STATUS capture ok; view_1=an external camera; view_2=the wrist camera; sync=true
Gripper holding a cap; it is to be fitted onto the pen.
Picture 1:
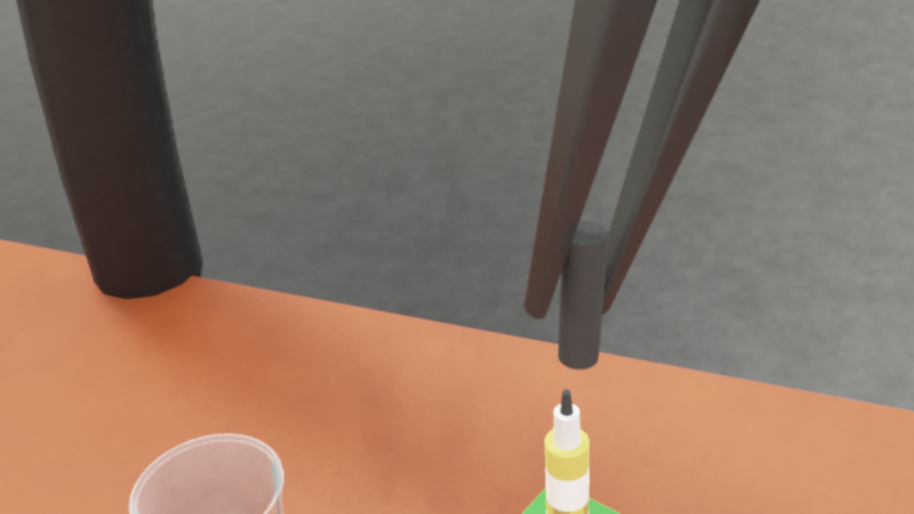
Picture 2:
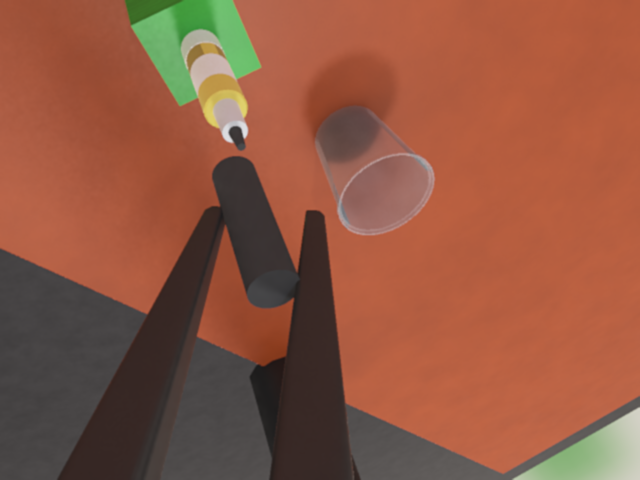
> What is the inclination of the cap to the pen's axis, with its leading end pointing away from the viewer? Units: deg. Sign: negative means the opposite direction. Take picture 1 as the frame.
1
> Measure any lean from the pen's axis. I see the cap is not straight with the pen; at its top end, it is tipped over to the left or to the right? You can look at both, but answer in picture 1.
It is tipped to the right.
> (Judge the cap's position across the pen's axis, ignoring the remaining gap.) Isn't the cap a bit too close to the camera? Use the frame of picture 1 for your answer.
No
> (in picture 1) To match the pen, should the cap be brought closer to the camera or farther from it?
Closer
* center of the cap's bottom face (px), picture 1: (578, 357)
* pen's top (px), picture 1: (566, 391)
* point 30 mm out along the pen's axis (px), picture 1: (565, 314)
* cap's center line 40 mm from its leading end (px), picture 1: (584, 248)
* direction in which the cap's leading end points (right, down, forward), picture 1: [0.03, 0.82, 0.57]
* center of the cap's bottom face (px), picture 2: (233, 174)
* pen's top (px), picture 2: (241, 147)
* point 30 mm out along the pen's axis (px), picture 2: (268, 212)
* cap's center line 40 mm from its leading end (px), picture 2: (268, 273)
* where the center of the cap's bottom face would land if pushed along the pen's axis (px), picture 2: (225, 151)
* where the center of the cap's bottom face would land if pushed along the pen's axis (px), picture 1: (578, 384)
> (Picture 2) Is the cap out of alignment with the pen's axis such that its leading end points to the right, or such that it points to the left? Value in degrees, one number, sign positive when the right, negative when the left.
1
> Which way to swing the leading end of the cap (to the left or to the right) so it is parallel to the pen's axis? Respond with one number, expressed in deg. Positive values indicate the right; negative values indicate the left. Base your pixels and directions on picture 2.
-1
